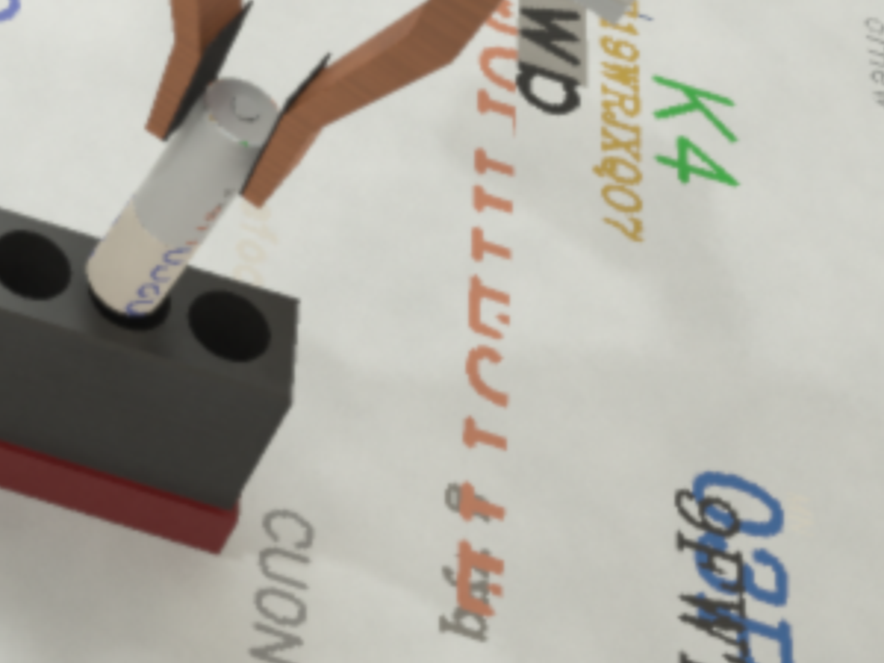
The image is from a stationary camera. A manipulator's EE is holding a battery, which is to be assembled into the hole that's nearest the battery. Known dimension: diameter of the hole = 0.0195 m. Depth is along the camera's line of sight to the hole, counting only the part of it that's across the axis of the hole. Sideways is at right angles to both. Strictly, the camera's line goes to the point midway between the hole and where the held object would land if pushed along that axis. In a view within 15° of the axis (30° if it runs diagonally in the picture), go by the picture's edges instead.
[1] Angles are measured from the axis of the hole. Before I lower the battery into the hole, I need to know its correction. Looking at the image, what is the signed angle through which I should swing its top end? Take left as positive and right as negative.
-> 6°
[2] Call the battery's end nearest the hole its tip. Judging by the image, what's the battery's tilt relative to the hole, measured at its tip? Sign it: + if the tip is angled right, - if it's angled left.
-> -6°
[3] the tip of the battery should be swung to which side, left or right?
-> right
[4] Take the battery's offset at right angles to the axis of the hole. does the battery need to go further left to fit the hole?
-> no
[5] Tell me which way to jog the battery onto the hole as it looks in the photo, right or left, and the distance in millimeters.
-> Right, 3 millimeters
